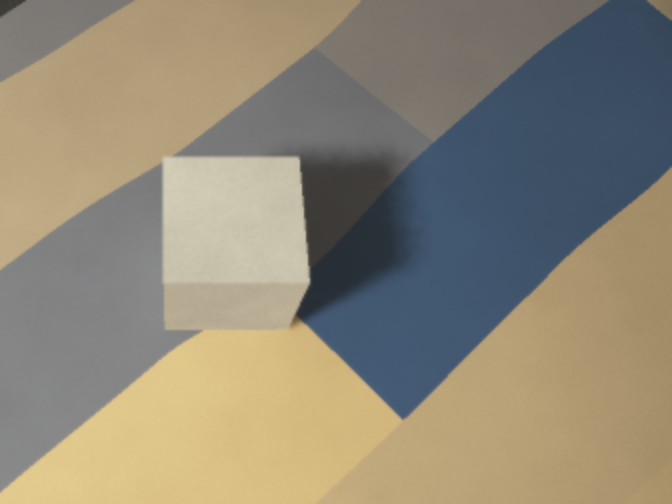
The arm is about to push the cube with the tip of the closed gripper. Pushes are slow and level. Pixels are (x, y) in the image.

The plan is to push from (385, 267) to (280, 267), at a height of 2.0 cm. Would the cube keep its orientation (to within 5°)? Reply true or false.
false
